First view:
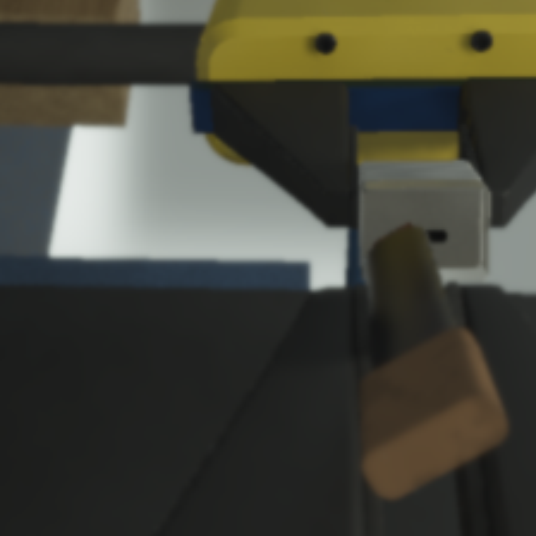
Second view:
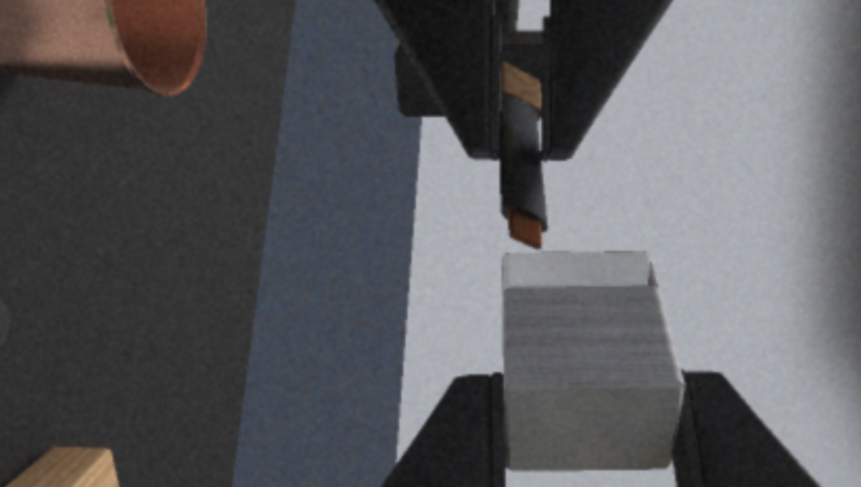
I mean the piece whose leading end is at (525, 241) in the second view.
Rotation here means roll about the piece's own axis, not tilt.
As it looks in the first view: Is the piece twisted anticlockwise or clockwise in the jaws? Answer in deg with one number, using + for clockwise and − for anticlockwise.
-31
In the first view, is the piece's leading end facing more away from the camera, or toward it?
away
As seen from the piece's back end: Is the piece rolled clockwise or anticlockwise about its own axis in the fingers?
anticlockwise
